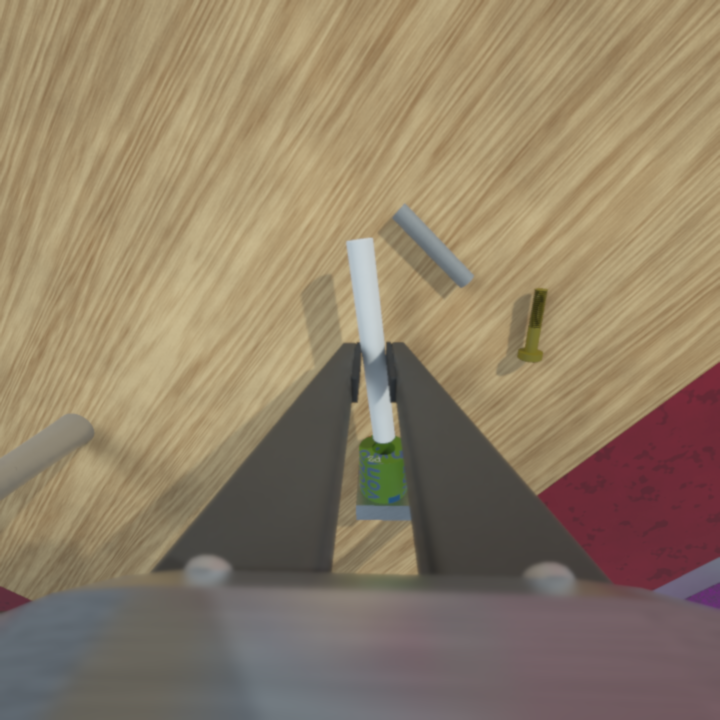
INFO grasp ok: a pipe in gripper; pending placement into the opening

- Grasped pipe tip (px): [384, 436]
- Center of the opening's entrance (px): [383, 447]
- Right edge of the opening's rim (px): [395, 448]
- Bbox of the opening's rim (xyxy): [372, 440, 395, 455]
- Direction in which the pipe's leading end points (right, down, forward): [0.13, 0.93, 0.35]
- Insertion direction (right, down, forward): [0.02, 0.93, 0.37]
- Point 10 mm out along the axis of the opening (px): [383, 431]
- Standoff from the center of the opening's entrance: 9.3 mm
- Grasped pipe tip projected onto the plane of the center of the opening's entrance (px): [383, 451]
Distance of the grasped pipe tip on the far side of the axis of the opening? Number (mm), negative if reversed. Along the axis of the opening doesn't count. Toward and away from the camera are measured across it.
-3.3
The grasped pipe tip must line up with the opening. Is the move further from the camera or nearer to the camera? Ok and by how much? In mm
3.3 mm further
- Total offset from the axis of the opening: 3.3 mm
